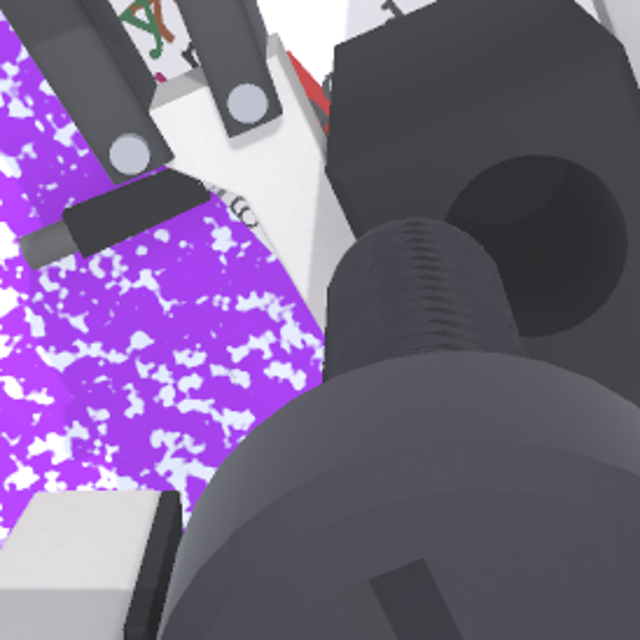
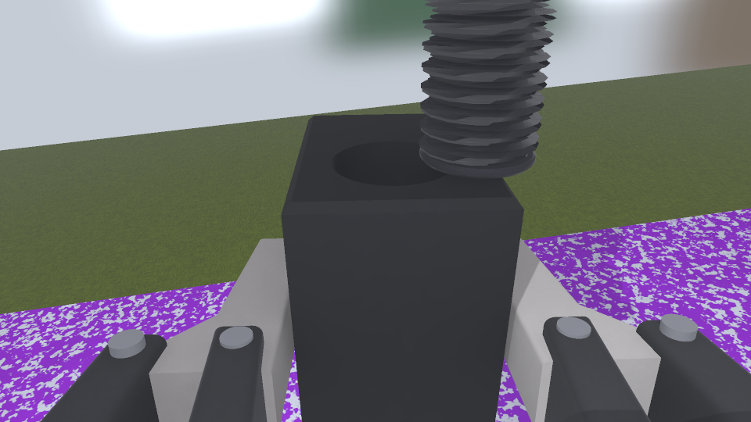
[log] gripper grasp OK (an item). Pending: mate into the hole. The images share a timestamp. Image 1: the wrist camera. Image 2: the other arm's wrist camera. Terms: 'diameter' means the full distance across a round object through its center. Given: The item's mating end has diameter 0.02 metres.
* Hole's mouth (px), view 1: [534, 248]
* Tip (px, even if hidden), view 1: [415, 302]
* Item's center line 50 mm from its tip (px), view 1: [439, 498]
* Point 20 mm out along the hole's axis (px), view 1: [557, 305]
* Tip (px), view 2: [476, 157]
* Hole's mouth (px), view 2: [392, 161]
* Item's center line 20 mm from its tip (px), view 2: [486, 34]
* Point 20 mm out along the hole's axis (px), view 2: [393, 37]
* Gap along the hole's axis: 0.2 mm
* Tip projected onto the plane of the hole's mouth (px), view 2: [475, 158]
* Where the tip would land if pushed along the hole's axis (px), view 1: [415, 301]
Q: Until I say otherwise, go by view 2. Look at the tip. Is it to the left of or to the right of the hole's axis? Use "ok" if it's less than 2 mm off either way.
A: Right
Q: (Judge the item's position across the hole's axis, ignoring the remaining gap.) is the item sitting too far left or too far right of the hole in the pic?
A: too far right
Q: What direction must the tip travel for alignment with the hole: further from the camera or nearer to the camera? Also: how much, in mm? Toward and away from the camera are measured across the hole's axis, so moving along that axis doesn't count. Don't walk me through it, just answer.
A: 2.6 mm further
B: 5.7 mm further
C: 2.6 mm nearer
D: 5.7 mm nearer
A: C
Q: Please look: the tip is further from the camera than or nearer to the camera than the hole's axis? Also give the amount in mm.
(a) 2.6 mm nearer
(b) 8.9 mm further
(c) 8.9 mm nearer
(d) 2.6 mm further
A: d
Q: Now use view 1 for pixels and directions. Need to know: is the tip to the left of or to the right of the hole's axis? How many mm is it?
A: Left, 14.0 mm
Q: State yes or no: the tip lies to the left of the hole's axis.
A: Yes
